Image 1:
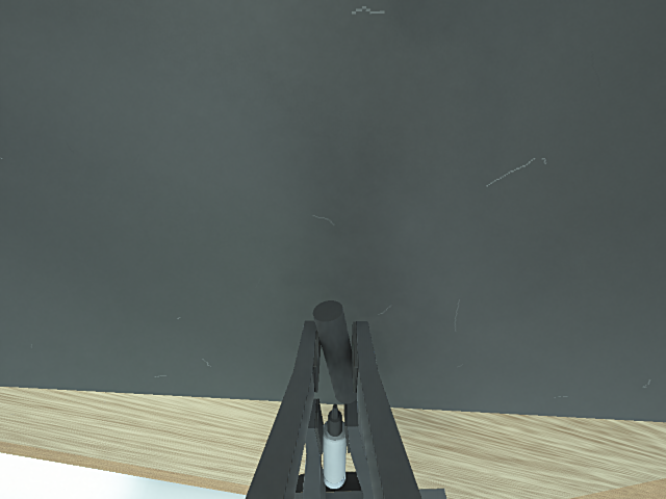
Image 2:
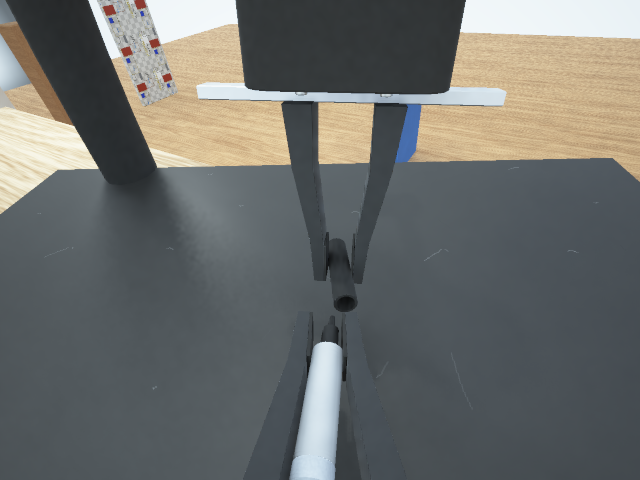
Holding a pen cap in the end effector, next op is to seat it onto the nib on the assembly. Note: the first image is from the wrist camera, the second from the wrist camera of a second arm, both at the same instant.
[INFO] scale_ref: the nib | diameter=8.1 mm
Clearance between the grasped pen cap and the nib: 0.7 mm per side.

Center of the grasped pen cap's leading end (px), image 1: (347, 392)
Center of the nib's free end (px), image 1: (335, 406)
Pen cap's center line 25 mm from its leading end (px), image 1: (339, 357)
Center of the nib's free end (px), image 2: (332, 317)
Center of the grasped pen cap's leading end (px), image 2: (345, 303)
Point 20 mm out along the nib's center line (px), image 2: (335, 290)
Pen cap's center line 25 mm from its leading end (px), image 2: (340, 273)
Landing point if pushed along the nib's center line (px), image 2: (344, 318)
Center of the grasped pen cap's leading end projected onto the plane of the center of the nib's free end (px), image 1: (346, 405)
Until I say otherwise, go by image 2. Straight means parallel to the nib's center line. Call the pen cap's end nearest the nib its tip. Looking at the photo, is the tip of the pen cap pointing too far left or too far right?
It's pointing too far right.
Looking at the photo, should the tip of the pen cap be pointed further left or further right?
It should be pointed further left.
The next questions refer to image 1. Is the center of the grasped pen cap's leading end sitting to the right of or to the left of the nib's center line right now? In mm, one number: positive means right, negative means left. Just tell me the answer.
5.8
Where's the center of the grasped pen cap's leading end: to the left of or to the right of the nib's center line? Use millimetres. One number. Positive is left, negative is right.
-5.8
